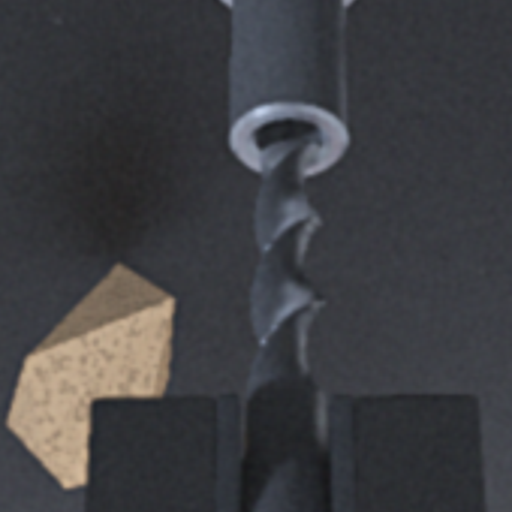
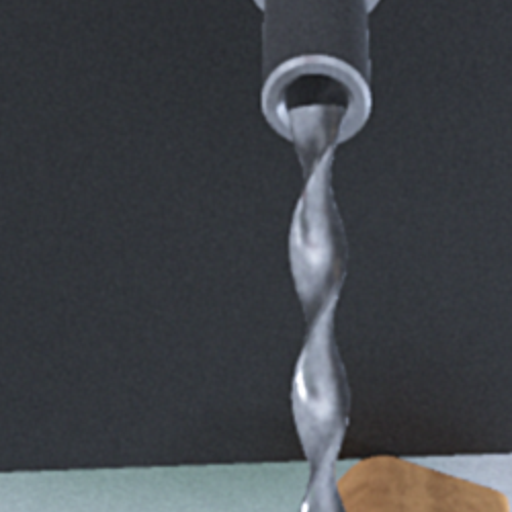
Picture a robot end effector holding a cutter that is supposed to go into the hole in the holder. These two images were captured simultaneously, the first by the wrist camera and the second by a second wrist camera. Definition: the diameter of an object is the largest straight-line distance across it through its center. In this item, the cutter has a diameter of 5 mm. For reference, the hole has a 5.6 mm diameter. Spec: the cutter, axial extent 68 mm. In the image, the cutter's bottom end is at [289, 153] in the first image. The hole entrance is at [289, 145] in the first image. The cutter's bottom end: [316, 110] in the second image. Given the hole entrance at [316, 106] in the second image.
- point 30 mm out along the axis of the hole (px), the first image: [292, 487]
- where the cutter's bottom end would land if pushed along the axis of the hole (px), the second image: [316, 104]
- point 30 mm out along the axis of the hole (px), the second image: [317, 392]
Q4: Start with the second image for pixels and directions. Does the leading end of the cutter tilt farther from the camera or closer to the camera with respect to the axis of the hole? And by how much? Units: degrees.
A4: 29° closer
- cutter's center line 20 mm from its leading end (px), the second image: [320, 349]
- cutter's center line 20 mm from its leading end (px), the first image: [288, 273]
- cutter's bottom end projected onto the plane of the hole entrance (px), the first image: [289, 146]
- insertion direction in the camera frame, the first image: [-0.03, -0.90, 0.44]
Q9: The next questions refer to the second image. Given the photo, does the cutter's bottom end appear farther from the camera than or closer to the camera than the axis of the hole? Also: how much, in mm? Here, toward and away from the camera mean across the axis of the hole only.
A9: 0.2 mm closer
